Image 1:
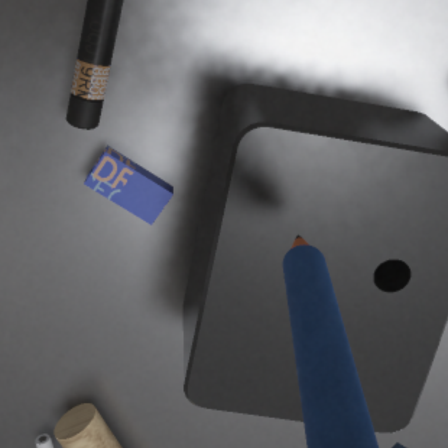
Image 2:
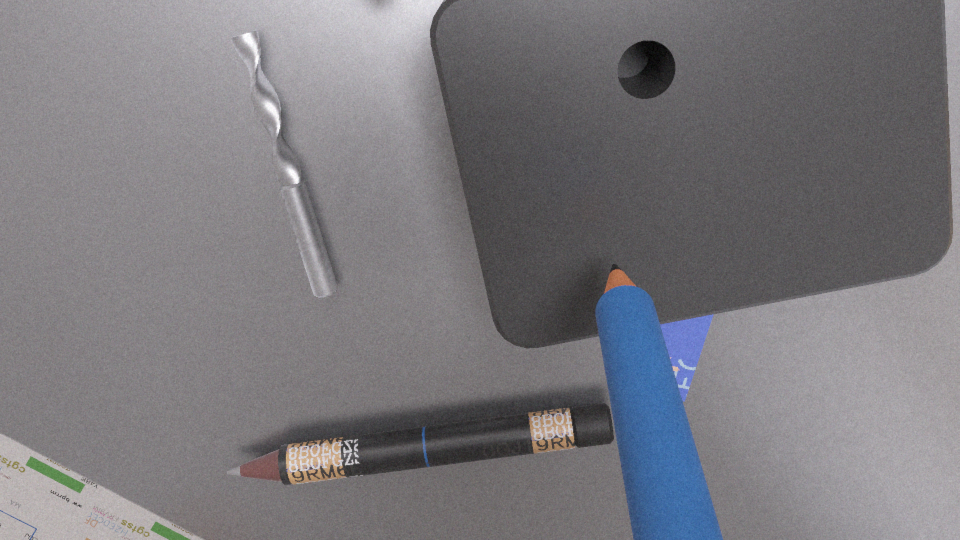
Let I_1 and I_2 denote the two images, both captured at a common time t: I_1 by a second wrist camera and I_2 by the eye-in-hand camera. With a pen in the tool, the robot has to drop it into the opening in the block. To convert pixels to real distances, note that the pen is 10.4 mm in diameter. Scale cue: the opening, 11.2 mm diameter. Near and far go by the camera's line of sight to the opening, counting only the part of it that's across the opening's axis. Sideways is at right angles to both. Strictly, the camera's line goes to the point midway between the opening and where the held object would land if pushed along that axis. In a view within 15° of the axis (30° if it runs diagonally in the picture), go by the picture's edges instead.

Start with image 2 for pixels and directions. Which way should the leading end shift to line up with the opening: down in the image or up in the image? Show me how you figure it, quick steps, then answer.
Leading end at (614, 266), opening at (646, 69)
Gap along the axis ≈ 12.7 mm
Pushed straight in, it lands at (606, 245)
Its miss has a component of 175.7 px down in the image
Scale that way ≈ 4.91 px/mm
Offset = 175.7 / 4.91 = 35.8 mm
Answer: Up

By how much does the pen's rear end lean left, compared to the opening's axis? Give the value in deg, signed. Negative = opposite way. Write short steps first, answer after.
Leading end at (614, 266)
50 mm back along its center line: (649, 416)
If it were straight, that would be at (660, 384)
The difference has a component of 9.0 px left
At about 6.95 px/mm, that's 9.0 / 6.95 = 1.3 mm
Its rear end leans asin(1.3 / 50) = 1° that way, so its leading end points right
Answer: 1

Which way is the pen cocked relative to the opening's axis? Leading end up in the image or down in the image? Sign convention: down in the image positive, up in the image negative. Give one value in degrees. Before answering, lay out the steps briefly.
Leading end at (614, 266)
50 mm back along its center line: (649, 416)
If it were straight, that would be at (660, 384)
The difference has a component of 33.0 px down in the image
At about 6.21 px/mm, that's 33.0 / 6.21 = 5.3 mm
Its rear end leans asin(5.3 / 50) = 6° that way, so its leading end points up in the image
Answer: -6

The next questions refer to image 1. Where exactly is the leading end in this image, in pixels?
(298, 236)

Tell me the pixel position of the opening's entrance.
(392, 276)

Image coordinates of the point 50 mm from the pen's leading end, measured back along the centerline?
(317, 328)

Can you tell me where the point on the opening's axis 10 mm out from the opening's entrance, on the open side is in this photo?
(402, 293)

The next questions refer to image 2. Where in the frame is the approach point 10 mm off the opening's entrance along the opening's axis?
(655, 77)

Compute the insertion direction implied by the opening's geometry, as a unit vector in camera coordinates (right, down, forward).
[0.00, -0.34, 0.94]

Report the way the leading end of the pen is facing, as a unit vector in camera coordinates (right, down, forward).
[0.03, -0.44, 0.90]

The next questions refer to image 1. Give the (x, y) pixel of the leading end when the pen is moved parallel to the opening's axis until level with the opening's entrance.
(291, 217)

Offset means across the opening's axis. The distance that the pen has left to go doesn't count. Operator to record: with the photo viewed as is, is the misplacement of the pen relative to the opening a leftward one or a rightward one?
Leftward

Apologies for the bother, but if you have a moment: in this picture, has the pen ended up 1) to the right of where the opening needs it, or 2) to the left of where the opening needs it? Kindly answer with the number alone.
2
